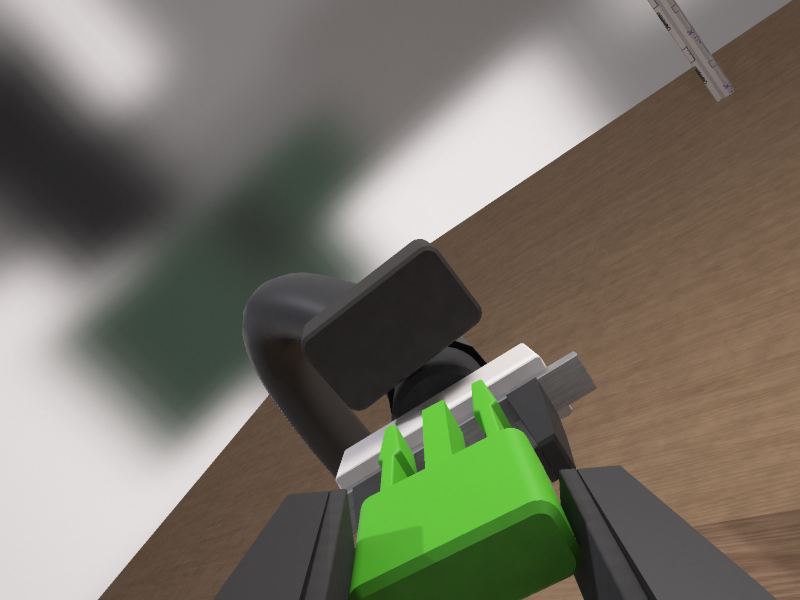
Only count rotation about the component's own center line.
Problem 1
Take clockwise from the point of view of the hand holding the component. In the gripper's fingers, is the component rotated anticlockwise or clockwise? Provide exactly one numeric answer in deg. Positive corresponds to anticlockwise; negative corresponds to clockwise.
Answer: 23.3
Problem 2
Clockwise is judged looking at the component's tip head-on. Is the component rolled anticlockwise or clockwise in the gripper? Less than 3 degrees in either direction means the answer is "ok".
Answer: Clockwise
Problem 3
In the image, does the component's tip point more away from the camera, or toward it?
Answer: Away
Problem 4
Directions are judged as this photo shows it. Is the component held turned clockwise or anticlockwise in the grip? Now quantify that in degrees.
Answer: Anticlockwise, 23.3 degrees
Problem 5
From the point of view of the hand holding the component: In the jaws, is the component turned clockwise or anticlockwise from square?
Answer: Anticlockwise
